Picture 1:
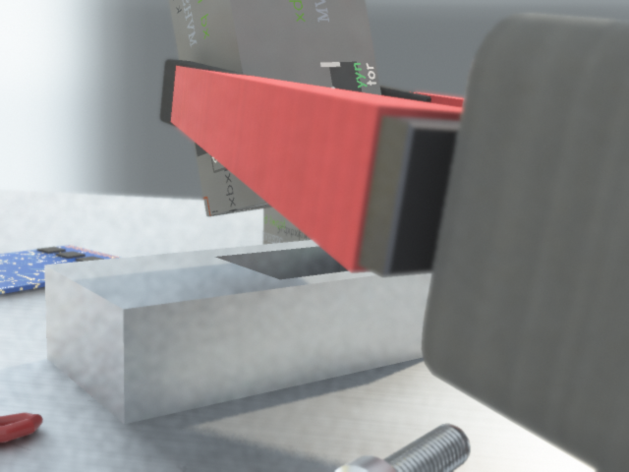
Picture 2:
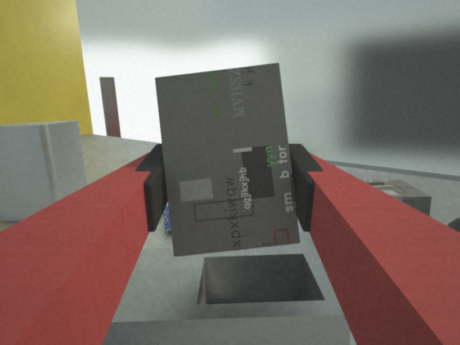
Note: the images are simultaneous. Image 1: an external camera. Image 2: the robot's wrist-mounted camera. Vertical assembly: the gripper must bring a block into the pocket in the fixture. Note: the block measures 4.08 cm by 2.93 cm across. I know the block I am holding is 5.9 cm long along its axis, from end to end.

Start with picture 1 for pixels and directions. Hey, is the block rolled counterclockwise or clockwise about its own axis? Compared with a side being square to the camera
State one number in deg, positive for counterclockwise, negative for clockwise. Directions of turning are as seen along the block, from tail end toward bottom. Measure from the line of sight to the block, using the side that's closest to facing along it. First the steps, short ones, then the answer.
Across its bottom, its midline runs from (234, 210) to (361, 191)
Square to the camera, that would run from (224, 214) to (378, 187)
So it's rolled about 35° counterclockwise
Answer: 35
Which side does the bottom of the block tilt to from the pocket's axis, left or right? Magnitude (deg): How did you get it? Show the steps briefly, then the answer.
Bottom at (301, 200)
50 mm back along its center line: (268, 10)
If it were straight, that would be at (307, 2)
The difference has a component of 39.3 px left
At about 3.92 px/mm, that's 39.3 / 3.92 = 10.0 mm
Its tail end leans asin(10.0 / 50) = 12° that way, so its bottom points right
Answer: 12 deg right
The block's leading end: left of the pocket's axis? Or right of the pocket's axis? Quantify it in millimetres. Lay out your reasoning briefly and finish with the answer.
Bottom at (301, 200), pocket at (314, 259)
Gap along the axis ≈ 17.0 mm
Pushed straight in, it lands at (299, 264)
Its miss has a component of 13.9 px left
Scale that way ≈ 3.72 px/mm
Offset = 13.9 / 3.72 = 3.7 mm
Answer: 3.7 mm left
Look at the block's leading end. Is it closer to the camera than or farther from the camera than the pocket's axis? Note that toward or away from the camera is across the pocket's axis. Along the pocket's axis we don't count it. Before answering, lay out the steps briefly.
Picture 1: bottom at (301, 200), pocket at (314, 259)
Picture 2: bottom at (236, 240), pocket at (256, 275)
Let g be the gap along the axis, d the offset away from picture 1's camera, and s the offset to the right in picture 1
s ≈ -3.7 mm
In picture 1 it looks 15.3 mm out along the axis: 0.98 g + 0.19 d = 15.3
In picture 2 it looks -7.0 mm across the axis (right is positive): 0.53 d + 0.85 s = -7.0
Solving: g = 17.0 mm, d = -7.3 mm
Answer: closer
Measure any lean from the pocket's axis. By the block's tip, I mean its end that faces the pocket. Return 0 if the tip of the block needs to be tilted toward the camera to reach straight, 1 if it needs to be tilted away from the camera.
1
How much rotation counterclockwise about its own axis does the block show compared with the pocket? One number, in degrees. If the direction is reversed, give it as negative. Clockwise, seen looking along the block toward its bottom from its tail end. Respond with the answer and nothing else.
0
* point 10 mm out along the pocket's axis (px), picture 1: (315, 223)
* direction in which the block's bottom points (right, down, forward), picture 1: [0.17, 0.99, 0.01]
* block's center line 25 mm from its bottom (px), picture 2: (229, 173)
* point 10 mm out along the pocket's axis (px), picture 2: (256, 252)
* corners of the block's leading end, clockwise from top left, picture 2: (188, 238), (285, 227), (300, 243), (173, 257)
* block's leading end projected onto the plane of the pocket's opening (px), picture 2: (238, 281)
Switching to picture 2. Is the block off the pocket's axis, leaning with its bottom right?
yes
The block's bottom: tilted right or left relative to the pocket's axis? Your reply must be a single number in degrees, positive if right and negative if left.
5
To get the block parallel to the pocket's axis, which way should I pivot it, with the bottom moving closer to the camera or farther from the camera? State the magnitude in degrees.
14 deg farther
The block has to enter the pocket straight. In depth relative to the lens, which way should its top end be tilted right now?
Toward the lens
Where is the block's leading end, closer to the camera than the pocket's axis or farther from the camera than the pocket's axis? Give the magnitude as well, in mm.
4.0 mm closer
